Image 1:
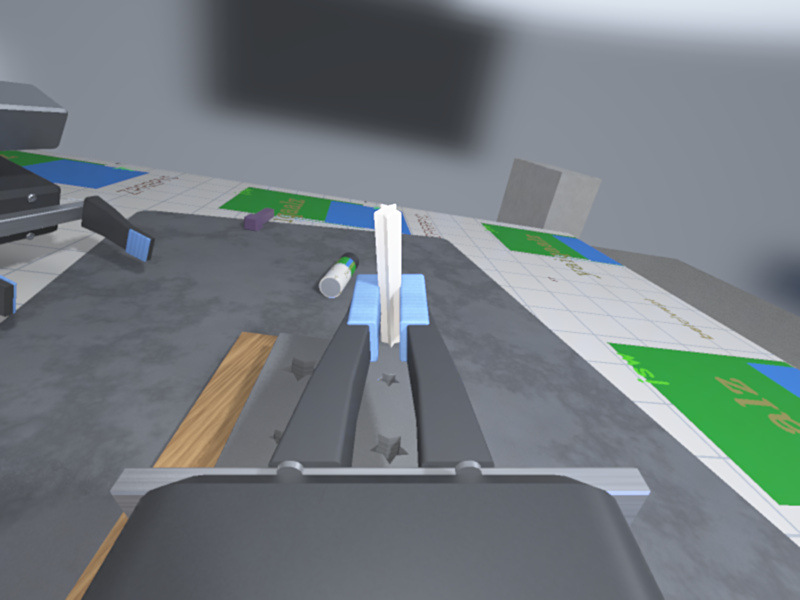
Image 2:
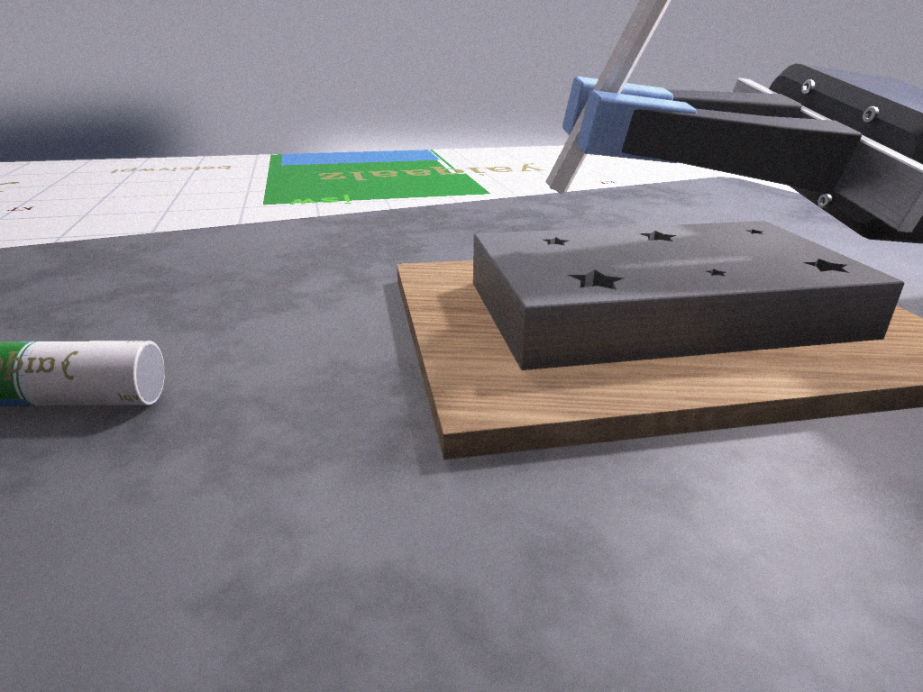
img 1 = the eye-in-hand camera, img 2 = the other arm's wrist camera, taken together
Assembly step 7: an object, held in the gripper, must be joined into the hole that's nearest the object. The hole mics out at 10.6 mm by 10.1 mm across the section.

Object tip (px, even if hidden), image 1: (391, 340)
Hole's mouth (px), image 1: (388, 378)
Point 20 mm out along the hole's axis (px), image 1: (395, 342)
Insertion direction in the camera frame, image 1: [-0.17, 0.89, 0.42]
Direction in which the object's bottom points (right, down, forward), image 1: [0.00, 0.68, 0.73]
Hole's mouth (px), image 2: (555, 241)
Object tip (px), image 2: (555, 189)
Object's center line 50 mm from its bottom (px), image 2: (632, 44)
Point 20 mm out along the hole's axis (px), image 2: (560, 186)
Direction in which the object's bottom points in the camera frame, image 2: [-0.40, 0.76, 0.51]
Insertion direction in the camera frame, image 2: [-0.01, 0.89, 0.46]
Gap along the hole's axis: 1.97 cm
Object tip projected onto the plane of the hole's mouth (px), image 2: (551, 243)
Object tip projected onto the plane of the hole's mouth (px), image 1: (384, 375)

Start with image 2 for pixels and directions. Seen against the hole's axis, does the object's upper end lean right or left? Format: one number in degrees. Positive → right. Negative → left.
24

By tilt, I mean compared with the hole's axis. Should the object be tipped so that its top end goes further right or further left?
left

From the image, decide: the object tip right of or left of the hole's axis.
Left

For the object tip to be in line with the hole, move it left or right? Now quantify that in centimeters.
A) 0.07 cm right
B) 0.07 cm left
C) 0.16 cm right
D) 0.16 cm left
C

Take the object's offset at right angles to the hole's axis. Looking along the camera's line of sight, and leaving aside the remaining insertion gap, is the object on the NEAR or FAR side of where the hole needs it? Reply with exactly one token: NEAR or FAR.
NEAR

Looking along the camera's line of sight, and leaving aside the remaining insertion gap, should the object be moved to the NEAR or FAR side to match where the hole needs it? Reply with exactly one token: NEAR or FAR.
FAR

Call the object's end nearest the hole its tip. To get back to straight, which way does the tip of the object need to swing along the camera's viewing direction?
Toward the camera

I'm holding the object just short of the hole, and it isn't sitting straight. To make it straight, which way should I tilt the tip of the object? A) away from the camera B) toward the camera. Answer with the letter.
B
